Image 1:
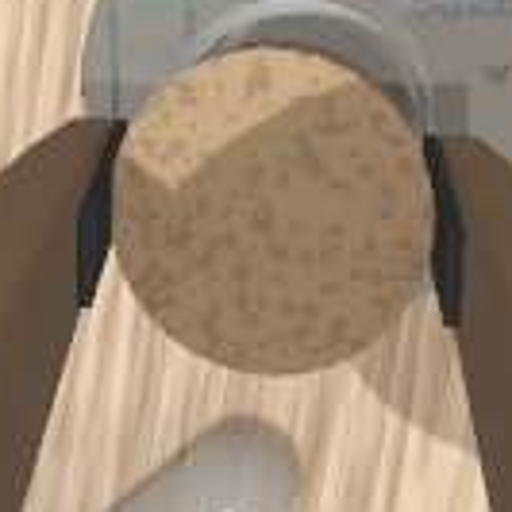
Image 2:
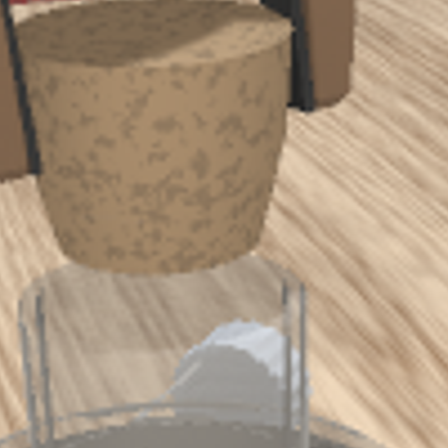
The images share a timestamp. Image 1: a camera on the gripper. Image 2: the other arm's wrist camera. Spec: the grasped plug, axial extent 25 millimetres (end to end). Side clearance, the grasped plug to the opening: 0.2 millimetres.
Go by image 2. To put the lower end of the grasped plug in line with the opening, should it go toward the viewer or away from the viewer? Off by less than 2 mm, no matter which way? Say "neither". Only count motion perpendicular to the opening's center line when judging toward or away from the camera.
neither
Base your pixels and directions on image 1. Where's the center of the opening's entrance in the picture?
x=293, y=139
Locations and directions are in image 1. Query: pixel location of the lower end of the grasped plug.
x=288, y=153
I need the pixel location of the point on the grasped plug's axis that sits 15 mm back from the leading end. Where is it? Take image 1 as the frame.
x=277, y=186
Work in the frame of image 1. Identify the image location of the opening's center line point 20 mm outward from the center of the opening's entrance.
x=280, y=180
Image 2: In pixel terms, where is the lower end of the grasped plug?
x=159, y=237
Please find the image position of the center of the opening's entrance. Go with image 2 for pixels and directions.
x=162, y=297
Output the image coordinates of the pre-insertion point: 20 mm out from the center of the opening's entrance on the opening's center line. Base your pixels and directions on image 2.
x=154, y=136
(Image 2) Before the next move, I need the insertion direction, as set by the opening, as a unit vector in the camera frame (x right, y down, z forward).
[0.02, 0.87, 0.48]
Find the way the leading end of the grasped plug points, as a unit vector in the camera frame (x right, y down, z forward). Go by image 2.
[0.02, 0.87, 0.48]
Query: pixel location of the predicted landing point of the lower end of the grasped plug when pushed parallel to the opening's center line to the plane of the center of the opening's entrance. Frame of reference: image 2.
x=162, y=297
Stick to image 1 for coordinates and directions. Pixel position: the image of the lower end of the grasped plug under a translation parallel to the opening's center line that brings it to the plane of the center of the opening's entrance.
x=293, y=139
